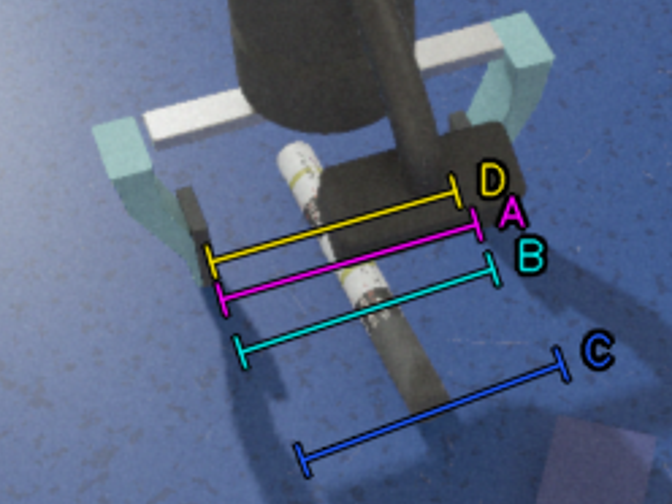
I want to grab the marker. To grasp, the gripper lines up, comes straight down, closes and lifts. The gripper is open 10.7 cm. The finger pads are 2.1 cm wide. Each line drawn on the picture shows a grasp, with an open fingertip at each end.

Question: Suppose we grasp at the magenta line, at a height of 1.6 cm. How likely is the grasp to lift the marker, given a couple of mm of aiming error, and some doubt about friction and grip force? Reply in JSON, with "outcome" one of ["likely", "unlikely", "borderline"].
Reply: {"outcome": "unlikely"}
